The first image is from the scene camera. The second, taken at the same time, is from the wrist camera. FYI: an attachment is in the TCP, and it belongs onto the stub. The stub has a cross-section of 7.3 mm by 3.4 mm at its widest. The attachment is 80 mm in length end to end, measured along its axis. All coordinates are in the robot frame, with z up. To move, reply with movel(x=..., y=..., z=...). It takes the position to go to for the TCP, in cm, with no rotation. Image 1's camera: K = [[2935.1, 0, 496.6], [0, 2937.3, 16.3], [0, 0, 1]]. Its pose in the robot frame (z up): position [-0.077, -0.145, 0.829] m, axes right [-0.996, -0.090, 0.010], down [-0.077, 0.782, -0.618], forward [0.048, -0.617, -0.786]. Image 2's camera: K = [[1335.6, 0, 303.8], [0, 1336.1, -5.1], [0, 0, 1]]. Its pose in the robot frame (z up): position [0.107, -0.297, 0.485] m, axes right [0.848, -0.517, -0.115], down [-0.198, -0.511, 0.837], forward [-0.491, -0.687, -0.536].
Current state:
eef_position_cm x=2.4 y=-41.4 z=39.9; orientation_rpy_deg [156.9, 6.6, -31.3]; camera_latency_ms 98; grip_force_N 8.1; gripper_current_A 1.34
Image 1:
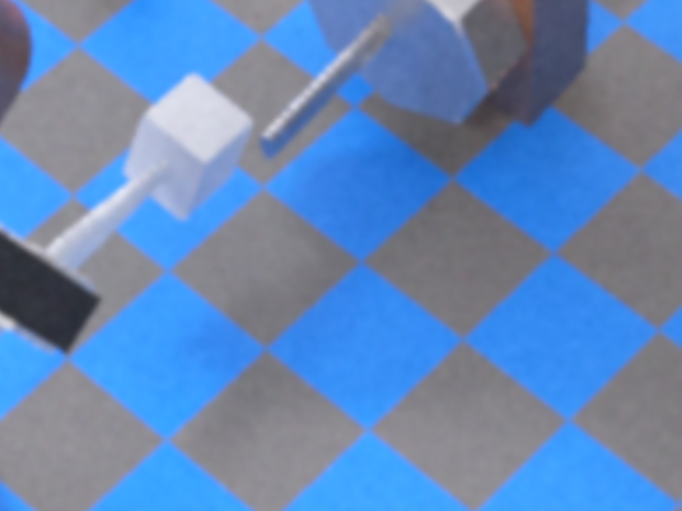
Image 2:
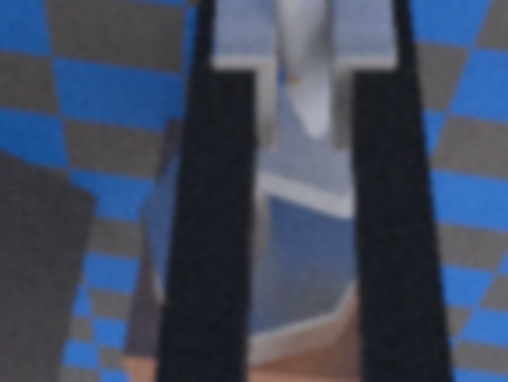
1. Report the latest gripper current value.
1.34 A
